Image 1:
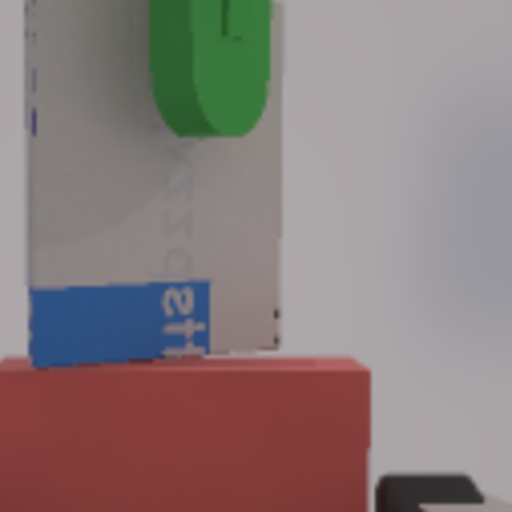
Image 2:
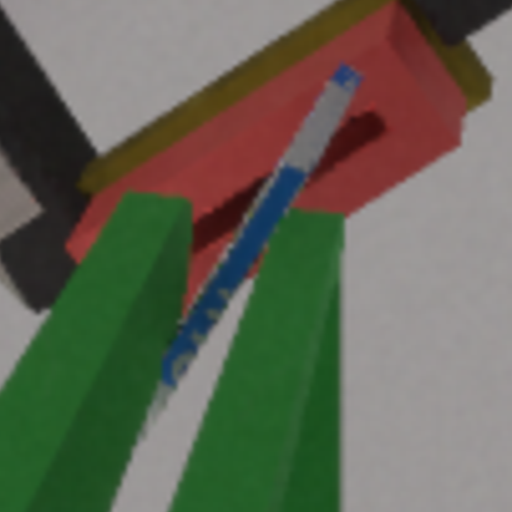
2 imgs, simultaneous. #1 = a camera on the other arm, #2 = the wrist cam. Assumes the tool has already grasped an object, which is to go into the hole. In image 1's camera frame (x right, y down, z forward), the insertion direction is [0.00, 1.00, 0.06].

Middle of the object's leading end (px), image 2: [278, 187]
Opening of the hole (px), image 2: [260, 196]
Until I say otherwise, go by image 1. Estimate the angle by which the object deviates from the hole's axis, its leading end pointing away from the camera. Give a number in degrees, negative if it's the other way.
4
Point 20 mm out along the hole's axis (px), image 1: [179, 140]
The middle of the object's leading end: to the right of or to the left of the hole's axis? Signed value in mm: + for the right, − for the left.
-2
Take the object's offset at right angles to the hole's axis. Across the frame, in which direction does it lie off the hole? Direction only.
left
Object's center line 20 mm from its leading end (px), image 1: [158, 134]
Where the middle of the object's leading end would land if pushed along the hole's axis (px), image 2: [278, 185]
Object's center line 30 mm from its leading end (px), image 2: [216, 296]
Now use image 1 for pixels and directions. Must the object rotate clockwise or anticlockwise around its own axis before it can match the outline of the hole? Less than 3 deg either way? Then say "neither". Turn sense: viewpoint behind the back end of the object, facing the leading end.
Clockwise
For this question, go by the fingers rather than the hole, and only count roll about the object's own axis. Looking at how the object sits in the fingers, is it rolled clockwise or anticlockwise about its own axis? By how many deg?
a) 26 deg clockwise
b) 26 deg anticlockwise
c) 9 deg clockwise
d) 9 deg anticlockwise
a
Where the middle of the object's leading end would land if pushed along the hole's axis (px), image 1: [158, 363]
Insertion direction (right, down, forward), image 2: [0.07, -0.33, 0.94]
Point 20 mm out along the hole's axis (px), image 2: [229, 279]
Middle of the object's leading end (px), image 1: [158, 357]
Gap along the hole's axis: 1 mm
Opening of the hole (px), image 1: [178, 363]
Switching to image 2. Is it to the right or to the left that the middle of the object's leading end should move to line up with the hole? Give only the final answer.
Left
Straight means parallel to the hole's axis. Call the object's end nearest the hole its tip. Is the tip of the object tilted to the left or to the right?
The tip is tilted to the right.
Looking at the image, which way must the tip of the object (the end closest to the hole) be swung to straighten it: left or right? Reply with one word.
left
